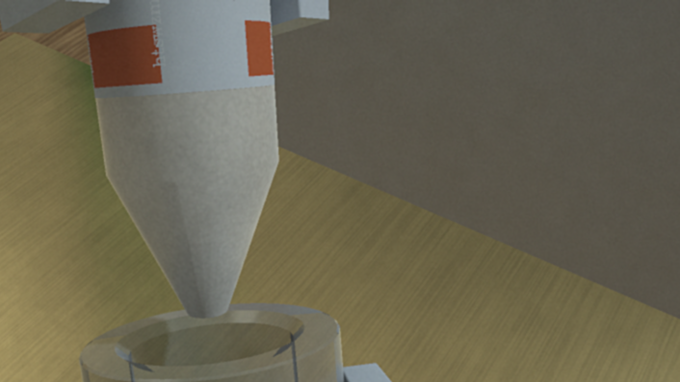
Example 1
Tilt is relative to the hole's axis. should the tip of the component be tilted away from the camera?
no
